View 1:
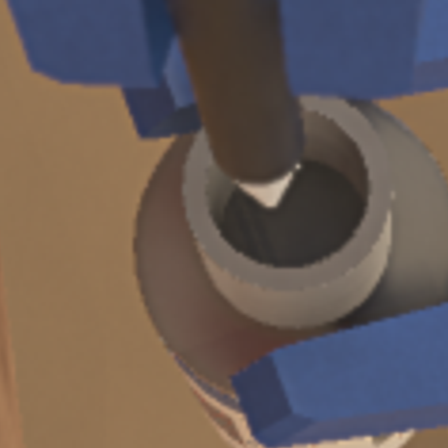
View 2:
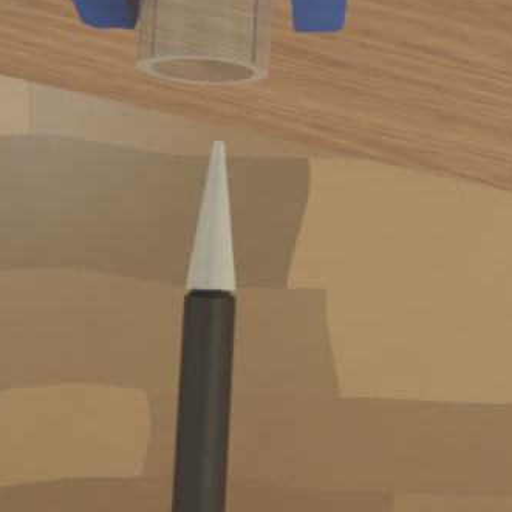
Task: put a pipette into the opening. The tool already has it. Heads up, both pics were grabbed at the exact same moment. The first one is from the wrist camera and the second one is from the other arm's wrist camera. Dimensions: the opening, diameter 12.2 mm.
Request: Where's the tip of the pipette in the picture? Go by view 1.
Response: (270, 198)
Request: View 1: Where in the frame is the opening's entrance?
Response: (287, 187)
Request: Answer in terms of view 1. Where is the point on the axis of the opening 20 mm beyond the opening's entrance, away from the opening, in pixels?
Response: (276, 124)
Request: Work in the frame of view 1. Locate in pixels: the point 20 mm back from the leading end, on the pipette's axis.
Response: (256, 133)
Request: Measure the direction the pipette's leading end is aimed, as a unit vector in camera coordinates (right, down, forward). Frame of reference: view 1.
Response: [-0.06, 0.13, 0.99]
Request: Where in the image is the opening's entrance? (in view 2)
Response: (202, 70)
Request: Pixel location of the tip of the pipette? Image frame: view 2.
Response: (218, 141)
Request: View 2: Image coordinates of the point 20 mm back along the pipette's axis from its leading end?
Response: (209, 312)
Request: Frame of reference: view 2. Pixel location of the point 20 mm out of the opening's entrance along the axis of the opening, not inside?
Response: (193, 240)
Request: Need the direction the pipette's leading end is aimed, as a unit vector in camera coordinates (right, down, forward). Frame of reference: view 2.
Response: [0.04, -0.99, 0.15]
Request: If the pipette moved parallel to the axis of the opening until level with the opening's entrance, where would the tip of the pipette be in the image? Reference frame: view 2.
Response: (222, 74)
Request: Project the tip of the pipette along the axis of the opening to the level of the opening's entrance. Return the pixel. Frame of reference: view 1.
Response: (274, 221)
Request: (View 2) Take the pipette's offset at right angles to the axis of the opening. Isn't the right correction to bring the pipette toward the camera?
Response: Yes
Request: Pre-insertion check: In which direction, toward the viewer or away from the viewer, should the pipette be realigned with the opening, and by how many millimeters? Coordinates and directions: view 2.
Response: Toward the viewer, 1.4 mm
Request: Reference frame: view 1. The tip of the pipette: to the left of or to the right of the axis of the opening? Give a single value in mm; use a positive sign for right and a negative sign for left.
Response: -0.9
